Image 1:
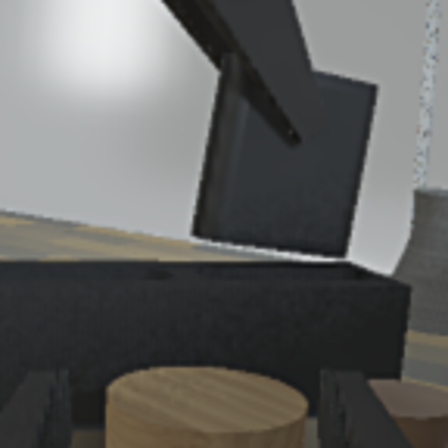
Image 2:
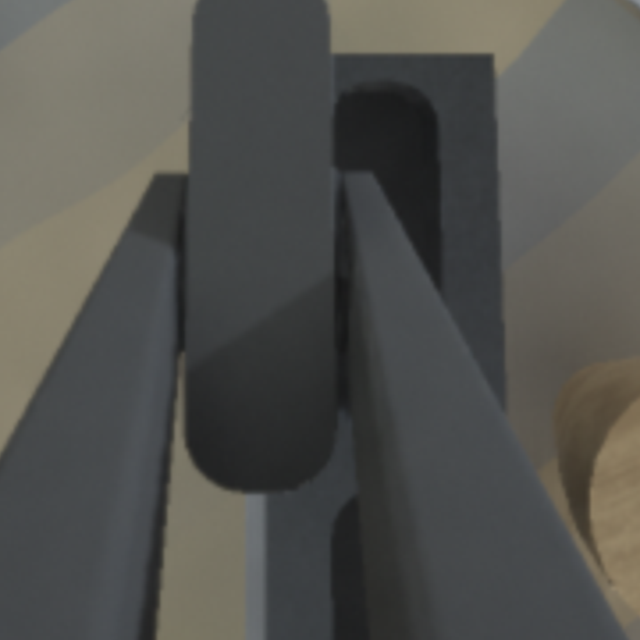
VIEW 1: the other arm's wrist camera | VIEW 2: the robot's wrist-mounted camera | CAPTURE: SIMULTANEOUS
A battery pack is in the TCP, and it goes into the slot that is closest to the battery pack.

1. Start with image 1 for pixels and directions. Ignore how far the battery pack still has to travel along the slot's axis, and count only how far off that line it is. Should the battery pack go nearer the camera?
Yes
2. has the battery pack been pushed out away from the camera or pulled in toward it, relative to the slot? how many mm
pushed out away from the camera, 19.3 mm
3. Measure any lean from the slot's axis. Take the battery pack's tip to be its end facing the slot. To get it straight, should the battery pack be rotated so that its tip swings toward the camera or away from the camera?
Away from the camera
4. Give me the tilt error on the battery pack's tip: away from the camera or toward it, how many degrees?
Toward the camera, 3°
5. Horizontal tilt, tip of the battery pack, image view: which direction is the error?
Left
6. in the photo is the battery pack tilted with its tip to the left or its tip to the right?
left
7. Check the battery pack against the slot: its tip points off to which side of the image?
Left
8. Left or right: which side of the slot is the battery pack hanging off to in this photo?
left
